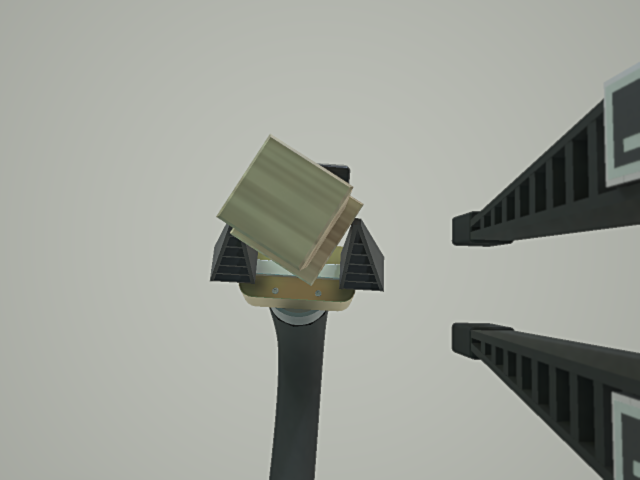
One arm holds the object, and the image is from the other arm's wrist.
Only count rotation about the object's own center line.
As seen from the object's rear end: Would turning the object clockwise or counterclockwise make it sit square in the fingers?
clockwise
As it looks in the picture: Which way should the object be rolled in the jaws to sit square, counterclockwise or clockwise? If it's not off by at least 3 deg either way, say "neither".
counterclockwise
